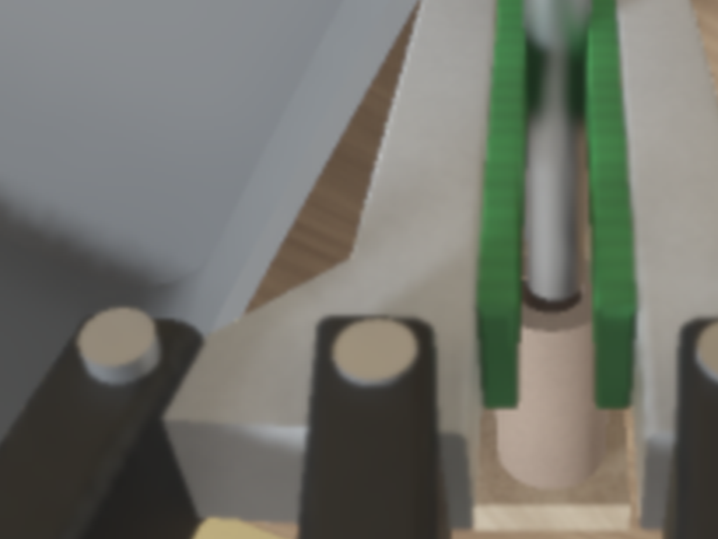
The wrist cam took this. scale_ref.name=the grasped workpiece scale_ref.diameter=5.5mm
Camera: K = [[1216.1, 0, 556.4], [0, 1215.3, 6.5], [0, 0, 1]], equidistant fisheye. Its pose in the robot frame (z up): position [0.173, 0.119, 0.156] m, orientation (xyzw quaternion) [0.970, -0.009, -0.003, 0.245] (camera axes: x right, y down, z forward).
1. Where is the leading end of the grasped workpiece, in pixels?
(555, 279)
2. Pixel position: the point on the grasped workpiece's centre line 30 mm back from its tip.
(557, 10)
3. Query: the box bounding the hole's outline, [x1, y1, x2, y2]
[519, 270, 582, 311]
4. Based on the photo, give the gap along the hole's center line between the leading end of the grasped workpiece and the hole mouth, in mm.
2.4 mm
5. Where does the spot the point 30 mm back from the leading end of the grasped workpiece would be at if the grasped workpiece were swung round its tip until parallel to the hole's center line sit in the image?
(555, 0)
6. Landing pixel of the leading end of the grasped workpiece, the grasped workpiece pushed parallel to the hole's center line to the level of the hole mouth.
(555, 297)
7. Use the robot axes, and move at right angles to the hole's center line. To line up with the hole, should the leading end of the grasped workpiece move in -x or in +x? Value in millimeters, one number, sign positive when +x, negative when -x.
-0.4
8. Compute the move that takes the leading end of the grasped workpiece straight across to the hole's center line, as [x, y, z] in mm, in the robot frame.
[-0.4, 0.0, -1.0]
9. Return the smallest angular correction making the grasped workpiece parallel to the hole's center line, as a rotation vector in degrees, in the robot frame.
[-3, 0, 0]
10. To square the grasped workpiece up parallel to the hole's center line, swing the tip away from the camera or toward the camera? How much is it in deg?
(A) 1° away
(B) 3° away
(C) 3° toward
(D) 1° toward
C
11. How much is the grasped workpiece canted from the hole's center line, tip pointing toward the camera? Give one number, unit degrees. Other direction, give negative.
-3
